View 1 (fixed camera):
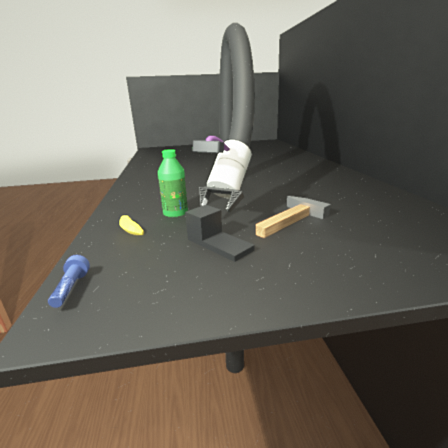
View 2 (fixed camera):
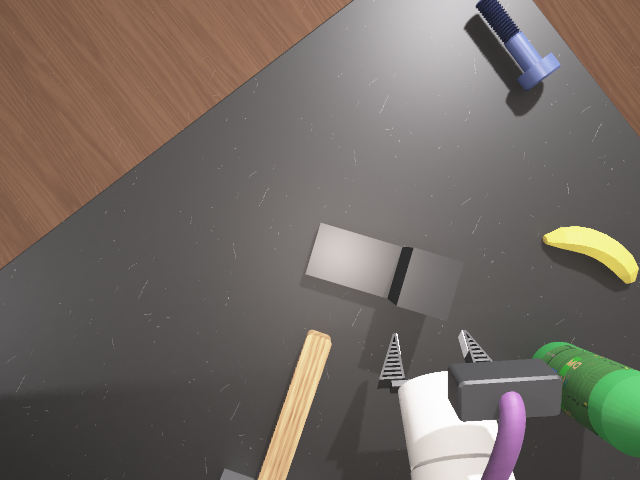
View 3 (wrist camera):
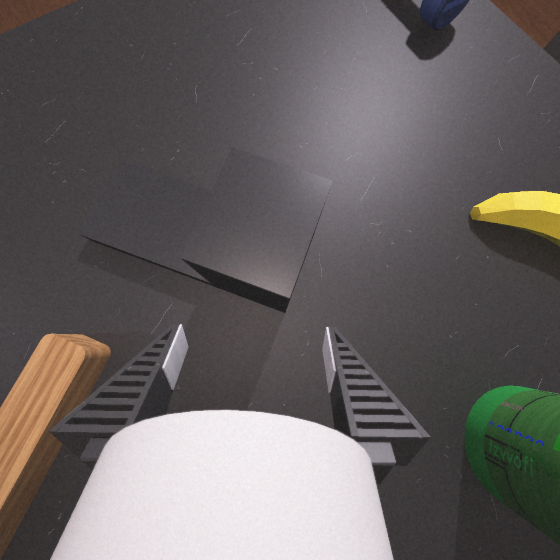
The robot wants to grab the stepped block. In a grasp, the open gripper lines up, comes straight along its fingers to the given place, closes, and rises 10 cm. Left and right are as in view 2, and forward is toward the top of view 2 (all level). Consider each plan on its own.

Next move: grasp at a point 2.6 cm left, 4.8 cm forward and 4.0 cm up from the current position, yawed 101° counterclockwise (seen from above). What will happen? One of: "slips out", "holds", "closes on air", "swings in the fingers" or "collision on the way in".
closes on air

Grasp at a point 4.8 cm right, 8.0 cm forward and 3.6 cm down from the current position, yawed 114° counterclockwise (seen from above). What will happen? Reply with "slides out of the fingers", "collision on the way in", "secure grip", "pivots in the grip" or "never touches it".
never touches it
